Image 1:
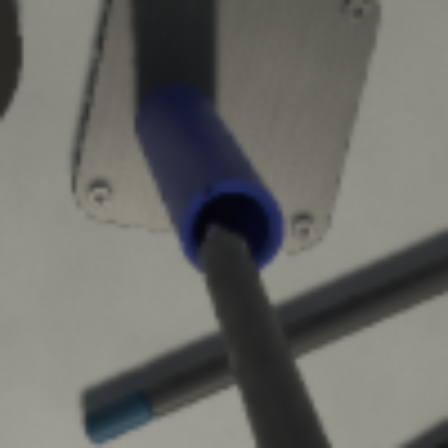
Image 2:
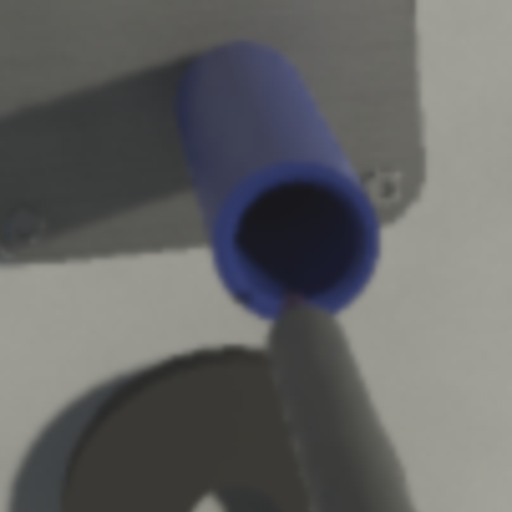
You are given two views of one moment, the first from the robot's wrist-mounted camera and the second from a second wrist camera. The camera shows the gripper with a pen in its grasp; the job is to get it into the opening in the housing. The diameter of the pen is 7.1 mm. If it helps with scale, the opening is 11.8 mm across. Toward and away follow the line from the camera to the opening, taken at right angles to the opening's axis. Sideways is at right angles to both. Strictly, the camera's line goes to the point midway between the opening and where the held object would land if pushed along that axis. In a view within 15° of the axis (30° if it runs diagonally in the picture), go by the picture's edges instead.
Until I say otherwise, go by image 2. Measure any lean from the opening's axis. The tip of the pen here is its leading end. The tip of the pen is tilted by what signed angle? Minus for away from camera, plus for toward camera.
+2°

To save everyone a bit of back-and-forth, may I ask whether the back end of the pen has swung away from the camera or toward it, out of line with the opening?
Away

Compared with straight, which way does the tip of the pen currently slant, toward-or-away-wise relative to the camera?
Toward the camera

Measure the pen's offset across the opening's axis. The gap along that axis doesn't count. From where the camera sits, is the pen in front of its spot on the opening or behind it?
behind

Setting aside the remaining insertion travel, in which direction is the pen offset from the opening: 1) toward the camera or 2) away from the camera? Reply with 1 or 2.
2

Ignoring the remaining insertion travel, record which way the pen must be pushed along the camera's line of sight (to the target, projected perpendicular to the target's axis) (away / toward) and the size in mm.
Toward, 3 mm

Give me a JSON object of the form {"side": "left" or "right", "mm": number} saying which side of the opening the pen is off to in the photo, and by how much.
{"side": "left", "mm": 2}
